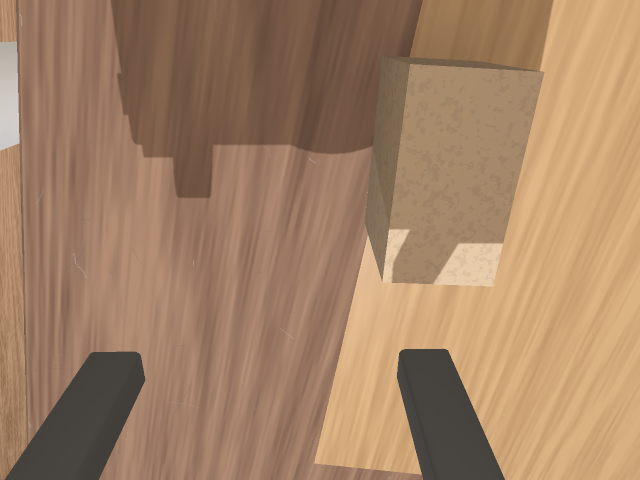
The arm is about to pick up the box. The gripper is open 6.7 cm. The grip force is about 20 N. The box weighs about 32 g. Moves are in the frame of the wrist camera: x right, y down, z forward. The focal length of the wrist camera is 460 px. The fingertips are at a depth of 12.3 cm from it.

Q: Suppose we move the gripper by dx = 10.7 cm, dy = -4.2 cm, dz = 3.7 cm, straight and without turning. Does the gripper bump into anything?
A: Yes.

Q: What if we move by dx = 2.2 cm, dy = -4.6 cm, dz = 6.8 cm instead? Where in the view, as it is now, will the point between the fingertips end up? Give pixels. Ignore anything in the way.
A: (340, 208)

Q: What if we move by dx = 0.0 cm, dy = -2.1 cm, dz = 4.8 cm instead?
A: (285, 270)

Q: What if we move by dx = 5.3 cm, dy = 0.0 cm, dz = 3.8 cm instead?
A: (435, 333)
